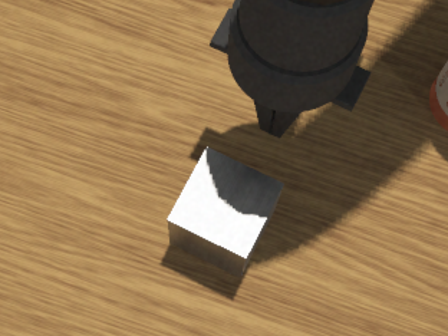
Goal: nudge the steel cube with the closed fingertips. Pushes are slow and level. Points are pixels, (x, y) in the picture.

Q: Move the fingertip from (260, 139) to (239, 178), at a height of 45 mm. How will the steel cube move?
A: It slides along with almost no turn.

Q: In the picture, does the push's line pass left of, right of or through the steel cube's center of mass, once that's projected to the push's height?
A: Through it

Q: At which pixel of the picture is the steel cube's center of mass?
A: (224, 214)

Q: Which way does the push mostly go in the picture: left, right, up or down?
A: down
